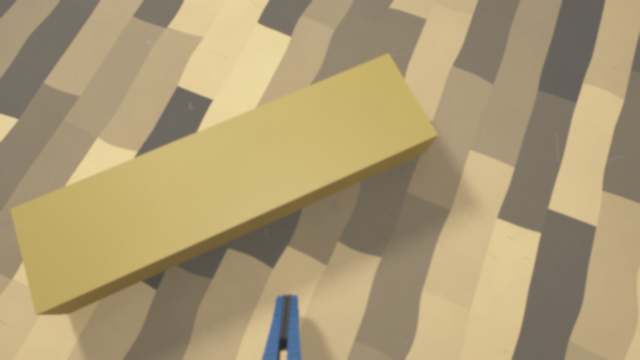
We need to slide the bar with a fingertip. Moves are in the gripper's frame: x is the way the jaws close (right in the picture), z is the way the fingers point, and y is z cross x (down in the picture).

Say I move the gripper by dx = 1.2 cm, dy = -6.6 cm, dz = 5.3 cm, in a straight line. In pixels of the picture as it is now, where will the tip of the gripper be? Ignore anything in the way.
[320, 56]

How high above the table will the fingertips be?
1.3 cm

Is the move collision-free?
No

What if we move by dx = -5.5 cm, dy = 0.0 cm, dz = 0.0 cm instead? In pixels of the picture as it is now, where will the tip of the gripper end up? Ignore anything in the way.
[116, 303]

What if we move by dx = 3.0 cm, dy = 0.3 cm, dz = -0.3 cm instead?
[383, 312]

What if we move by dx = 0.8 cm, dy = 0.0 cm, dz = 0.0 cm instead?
[314, 299]

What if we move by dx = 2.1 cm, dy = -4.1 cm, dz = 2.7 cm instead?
[348, 147]
